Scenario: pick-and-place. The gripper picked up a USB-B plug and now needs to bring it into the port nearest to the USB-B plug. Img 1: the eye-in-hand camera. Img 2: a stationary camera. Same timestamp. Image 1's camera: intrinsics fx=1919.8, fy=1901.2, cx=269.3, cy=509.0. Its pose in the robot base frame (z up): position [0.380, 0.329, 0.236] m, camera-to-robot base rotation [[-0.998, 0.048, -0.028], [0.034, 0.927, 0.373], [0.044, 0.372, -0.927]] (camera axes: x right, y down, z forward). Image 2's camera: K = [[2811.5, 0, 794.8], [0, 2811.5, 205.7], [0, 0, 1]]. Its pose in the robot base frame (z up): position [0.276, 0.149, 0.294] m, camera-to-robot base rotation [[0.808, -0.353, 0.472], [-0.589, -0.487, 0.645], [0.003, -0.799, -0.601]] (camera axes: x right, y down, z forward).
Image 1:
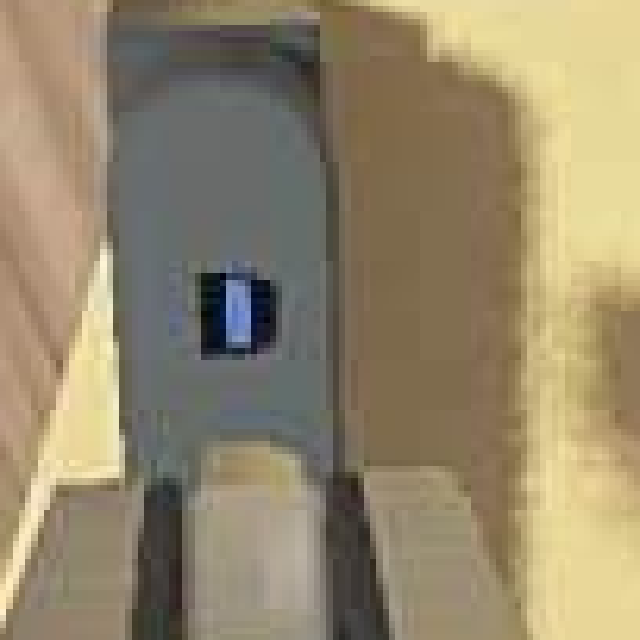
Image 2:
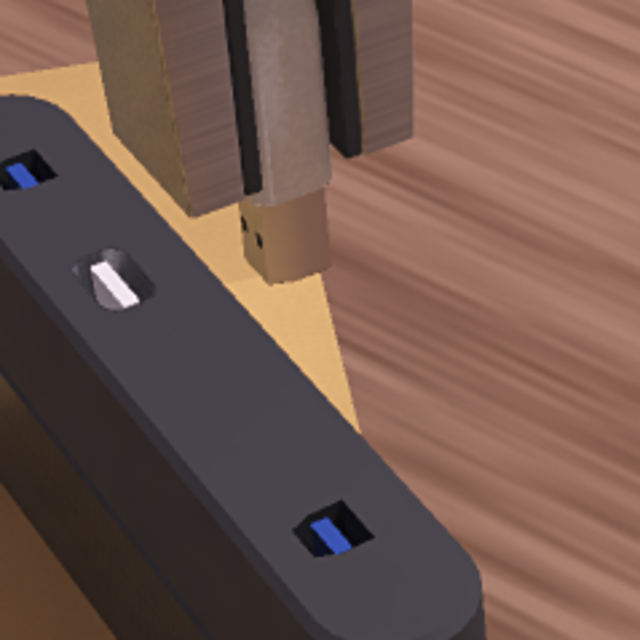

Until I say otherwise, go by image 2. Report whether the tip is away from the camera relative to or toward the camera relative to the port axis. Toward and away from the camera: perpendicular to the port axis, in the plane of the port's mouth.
Away

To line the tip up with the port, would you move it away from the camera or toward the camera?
Toward
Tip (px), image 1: [253, 490]
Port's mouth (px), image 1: [238, 315]
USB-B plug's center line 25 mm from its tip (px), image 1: [259, 626]
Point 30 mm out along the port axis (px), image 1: [249, 417]
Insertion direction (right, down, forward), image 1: [-0.04, -0.37, 0.93]
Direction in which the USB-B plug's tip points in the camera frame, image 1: [-0.02, -0.36, 0.93]
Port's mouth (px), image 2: [330, 531]
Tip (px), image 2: [285, 262]
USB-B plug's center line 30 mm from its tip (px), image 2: [262, 38]
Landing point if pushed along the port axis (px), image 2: [320, 517]
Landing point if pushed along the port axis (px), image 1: [238, 343]
